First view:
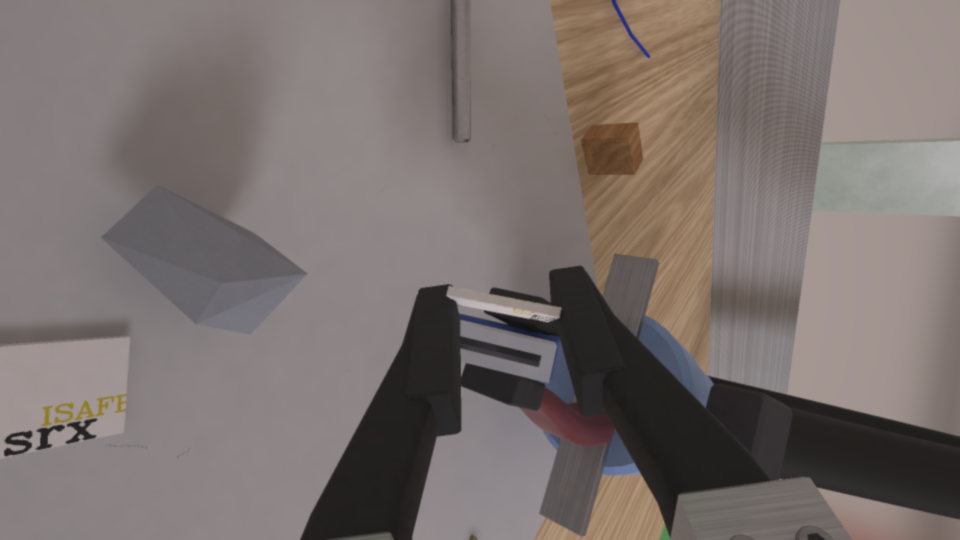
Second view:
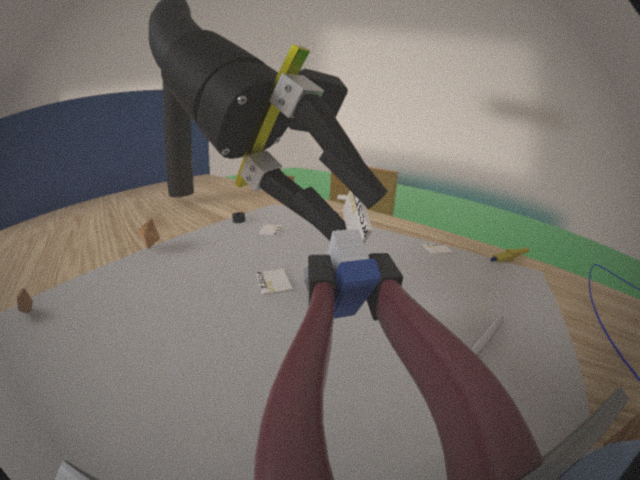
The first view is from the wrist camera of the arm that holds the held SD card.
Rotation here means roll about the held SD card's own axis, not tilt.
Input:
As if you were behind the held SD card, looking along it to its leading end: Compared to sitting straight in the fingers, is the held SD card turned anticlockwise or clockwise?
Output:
Clockwise
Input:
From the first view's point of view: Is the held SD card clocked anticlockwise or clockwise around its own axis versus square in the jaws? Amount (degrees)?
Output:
19° clockwise
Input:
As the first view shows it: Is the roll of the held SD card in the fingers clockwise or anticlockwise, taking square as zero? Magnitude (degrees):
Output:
19° clockwise
